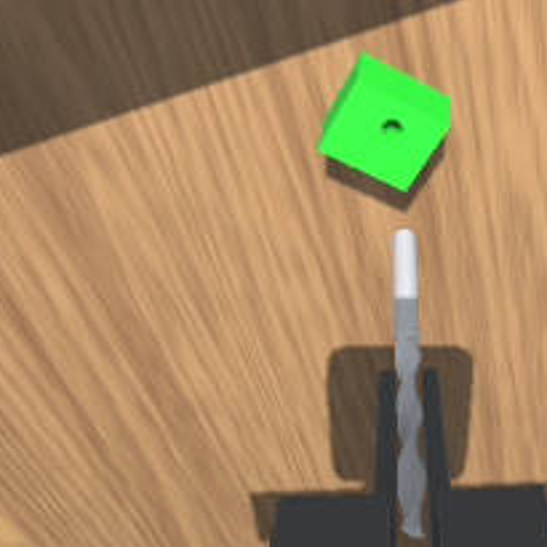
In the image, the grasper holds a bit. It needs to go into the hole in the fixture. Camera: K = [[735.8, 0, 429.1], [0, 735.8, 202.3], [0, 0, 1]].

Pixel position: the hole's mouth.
x=392, y=128
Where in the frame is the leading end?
x=404, y=236
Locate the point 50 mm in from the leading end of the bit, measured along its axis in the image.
x=410, y=445
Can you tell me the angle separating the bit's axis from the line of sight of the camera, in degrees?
42°
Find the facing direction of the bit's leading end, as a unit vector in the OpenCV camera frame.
[-0.05, -0.63, 0.77]
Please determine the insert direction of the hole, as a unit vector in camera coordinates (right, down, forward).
[-0.01, -0.57, 0.82]
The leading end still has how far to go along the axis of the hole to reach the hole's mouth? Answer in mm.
47.7 mm
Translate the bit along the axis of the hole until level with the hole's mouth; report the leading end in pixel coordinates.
x=408, y=126
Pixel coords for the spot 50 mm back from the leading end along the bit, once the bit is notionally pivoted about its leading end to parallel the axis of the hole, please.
x=396, y=431
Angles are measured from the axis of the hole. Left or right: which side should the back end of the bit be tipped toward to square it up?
Left
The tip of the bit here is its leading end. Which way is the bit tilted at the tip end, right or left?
Left
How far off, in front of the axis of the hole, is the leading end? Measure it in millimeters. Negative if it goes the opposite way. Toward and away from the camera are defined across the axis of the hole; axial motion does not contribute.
+0.9
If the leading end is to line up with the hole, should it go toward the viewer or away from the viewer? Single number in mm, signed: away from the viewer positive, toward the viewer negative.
+0.9
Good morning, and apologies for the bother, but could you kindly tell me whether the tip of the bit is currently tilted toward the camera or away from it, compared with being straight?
Toward
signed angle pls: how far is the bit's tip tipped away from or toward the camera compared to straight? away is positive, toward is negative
-4°
